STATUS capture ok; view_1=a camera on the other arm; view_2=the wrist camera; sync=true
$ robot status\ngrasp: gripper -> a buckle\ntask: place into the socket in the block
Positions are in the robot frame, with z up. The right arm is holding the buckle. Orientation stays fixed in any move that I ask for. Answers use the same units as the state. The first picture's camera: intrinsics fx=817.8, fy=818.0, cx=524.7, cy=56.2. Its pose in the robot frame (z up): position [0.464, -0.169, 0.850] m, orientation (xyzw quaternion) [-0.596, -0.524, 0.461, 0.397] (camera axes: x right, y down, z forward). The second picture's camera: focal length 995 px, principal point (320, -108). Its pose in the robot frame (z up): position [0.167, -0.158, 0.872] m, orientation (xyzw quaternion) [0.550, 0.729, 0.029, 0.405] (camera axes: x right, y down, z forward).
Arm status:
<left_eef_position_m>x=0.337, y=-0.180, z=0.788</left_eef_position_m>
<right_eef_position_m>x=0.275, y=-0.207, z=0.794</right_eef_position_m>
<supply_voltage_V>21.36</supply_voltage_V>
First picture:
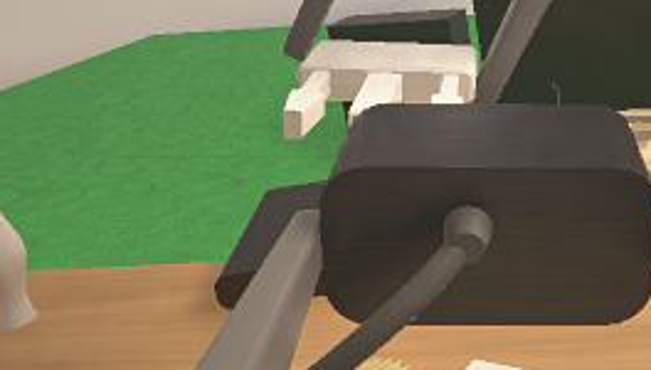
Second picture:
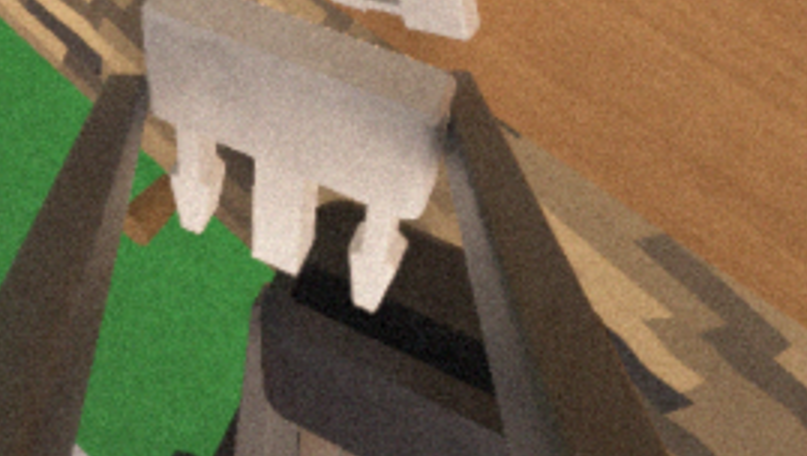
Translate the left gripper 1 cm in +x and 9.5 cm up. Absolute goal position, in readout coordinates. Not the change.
x=0.347, y=-0.180, z=0.883
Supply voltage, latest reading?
21.36 V
